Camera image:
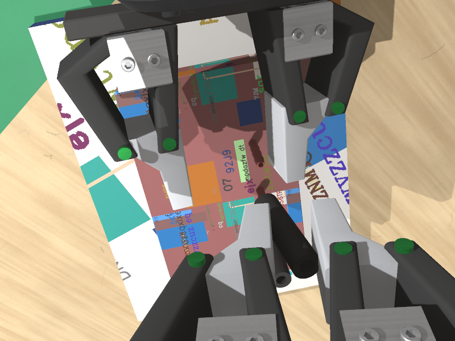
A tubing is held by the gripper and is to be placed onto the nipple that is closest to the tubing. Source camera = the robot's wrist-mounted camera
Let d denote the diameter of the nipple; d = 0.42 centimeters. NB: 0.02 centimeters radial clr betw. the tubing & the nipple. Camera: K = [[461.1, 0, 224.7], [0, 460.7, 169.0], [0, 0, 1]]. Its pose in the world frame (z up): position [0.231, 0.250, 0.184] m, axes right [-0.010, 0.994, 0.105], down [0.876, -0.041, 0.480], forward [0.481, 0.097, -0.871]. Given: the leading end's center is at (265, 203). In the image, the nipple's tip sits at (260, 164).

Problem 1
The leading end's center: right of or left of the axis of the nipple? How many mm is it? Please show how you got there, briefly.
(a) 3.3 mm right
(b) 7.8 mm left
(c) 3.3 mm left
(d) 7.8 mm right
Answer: Leading end at (265, 203), nipple at (260, 164)
Gap along the axis ≈ 30.1 mm
Pushed straight on, it lands at (252, 164)
Its miss has a component of 7.9 px left
Scale that way ≈ 2.43 px/mm
Offset = 7.9 / 2.43 = 3.3 mm
So: c
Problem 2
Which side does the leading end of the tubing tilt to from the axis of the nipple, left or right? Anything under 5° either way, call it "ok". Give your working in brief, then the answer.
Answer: Leading end at (265, 203)
30 mm back along its center line: (299, 255)
If it were straight, that would be at (283, 258)
The difference has a component of 16.4 px right
At about 3.36 px/mm, that's 16.4 / 3.36 = 4.9 mm
Its rear end leans asin(4.9 / 30) = 9° that way, so its leading end points left
So: Left
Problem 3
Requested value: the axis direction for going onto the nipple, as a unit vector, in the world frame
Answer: [0.00, 0.00, -1.00]
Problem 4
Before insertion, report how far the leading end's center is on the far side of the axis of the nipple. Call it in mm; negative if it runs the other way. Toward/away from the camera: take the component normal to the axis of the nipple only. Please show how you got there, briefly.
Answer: Leading end at (265, 203), nipple at (260, 164)
Gap along the axis ≈ 30.1 mm
Pushed straight on, it lands at (252, 164)
Its miss has a component of 3.6 px towards the camera
Scale that way ≈ 2.1 px/mm
Offset = 3.6 / 2.1 = 1.7 mm
So: -1.7
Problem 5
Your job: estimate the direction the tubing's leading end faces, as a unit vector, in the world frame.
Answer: [0.02, -0.17, -0.99]
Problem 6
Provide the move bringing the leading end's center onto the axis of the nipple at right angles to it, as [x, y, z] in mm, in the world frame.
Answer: [0.5, 3.6, 0.0]
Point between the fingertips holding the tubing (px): (291, 228)
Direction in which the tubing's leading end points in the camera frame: [-0.27, -0.45, 0.85]
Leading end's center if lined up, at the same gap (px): (275, 204)
